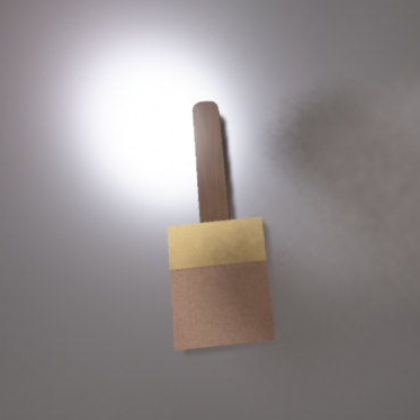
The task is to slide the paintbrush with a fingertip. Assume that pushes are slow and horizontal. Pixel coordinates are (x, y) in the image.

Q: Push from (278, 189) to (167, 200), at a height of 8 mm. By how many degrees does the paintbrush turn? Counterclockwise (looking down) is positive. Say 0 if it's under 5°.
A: 33
